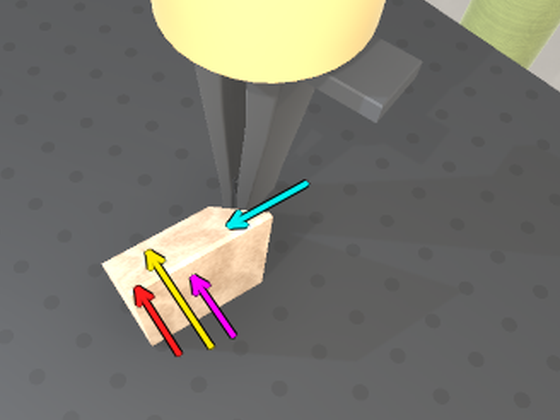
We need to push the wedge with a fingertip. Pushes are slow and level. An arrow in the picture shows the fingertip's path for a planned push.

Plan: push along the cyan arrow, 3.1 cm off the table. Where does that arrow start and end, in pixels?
From (305, 183) to (230, 225)

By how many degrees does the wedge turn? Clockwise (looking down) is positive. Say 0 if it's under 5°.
0
